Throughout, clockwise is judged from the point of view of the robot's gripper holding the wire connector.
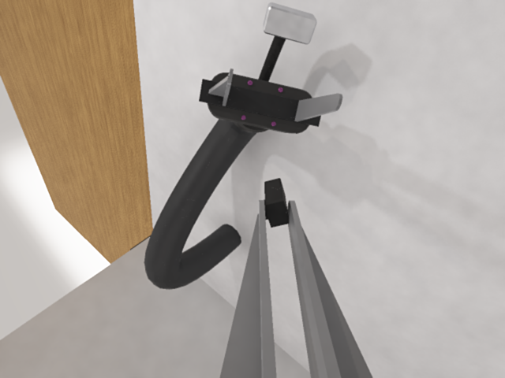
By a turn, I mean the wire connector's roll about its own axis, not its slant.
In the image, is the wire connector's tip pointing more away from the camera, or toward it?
away
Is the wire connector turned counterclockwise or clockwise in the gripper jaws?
counterclockwise
